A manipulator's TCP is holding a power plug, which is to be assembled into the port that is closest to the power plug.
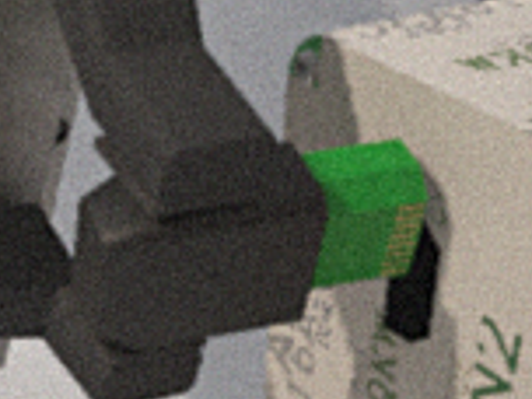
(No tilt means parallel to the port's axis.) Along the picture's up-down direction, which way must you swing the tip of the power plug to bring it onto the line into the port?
Upward
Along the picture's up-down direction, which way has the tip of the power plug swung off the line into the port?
Downward
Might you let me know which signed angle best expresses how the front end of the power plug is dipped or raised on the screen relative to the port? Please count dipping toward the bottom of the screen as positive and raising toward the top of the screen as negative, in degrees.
+4°
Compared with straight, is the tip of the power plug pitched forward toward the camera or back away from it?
The tip is pitched forward toward the camera.
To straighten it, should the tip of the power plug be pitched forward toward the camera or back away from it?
The tip should be pitched back away from the camera.
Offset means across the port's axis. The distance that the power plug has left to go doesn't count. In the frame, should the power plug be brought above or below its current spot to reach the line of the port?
Below
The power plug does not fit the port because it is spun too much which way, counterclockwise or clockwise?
clockwise
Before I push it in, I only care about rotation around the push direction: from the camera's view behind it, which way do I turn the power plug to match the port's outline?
Counterclockwise
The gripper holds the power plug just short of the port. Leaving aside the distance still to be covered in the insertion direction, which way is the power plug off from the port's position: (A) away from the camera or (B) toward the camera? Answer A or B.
B
